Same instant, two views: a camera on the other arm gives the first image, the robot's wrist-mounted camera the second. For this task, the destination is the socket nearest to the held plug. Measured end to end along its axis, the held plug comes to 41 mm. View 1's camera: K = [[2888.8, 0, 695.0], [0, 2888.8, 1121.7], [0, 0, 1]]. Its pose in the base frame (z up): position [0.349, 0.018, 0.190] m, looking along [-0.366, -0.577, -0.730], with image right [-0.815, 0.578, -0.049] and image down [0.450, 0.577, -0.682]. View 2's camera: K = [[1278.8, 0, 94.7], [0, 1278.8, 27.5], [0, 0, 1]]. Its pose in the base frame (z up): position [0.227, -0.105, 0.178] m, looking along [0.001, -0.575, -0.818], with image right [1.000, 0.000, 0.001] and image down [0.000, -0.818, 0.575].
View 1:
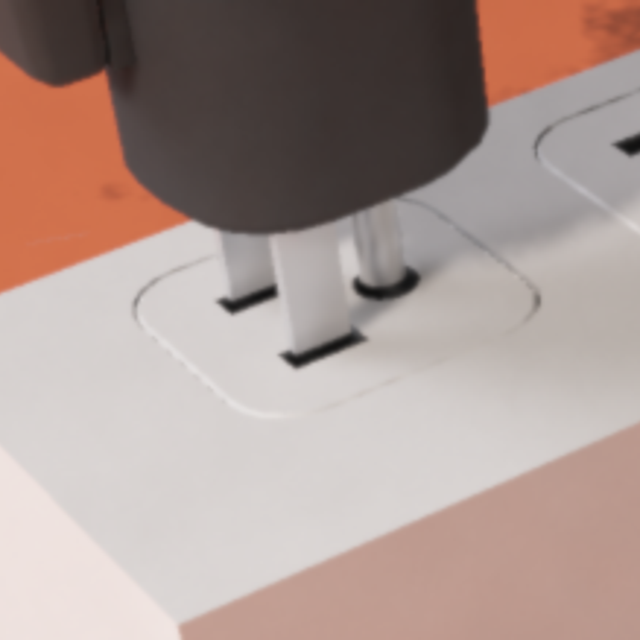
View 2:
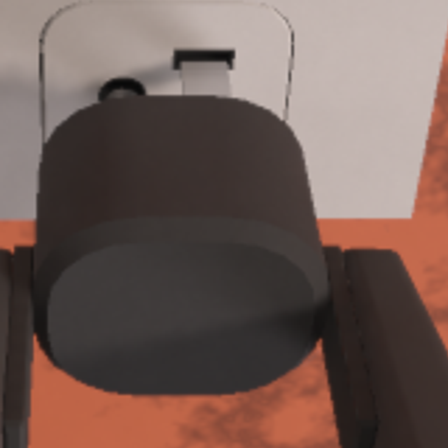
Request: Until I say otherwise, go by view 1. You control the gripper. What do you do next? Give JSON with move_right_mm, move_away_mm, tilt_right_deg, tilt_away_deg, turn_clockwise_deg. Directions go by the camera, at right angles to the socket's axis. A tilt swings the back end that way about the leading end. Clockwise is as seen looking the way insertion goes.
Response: {"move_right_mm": 0.2, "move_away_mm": -0.5, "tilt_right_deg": 0, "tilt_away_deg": 0, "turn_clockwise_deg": 0}
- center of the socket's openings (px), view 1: x=335, y=302
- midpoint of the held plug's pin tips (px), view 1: x=332, y=298
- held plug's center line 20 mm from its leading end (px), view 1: x=303, y=110
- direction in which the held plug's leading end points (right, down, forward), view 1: [0.05, 0.68, 0.73]
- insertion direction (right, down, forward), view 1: [0.05, 0.68, 0.73]
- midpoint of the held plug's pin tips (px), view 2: x=164, y=100
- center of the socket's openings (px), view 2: x=164, y=96
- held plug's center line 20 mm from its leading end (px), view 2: x=171, y=198
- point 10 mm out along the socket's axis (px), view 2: x=168, y=142
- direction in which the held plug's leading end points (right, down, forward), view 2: [0.00, -0.58, 0.82]
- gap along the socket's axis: 0.2 mm
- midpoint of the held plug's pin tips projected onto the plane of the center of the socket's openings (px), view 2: x=164, y=99
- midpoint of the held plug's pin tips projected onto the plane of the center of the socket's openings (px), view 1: x=332, y=299
